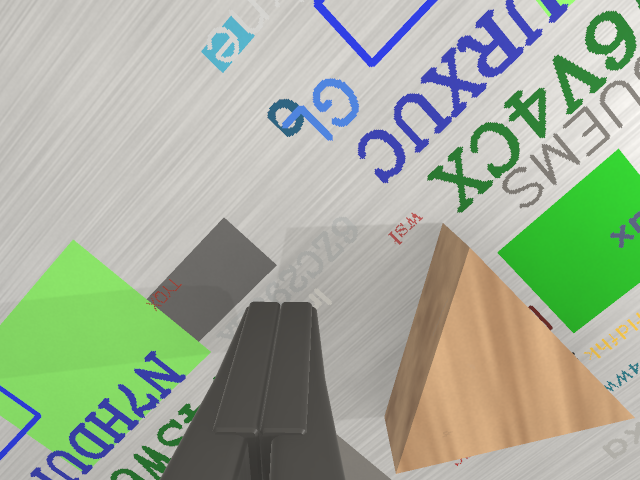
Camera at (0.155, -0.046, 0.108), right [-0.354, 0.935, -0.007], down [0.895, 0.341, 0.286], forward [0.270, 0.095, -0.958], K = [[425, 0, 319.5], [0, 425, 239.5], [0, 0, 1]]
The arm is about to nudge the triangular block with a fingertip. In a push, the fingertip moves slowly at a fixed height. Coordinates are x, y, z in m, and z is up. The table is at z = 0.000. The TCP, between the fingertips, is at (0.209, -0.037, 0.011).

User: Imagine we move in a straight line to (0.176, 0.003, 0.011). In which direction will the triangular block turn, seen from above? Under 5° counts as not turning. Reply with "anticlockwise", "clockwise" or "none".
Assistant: clockwise

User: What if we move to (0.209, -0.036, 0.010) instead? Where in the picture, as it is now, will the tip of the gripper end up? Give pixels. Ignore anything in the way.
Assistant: (286, 333)

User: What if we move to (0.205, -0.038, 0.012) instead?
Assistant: (283, 324)
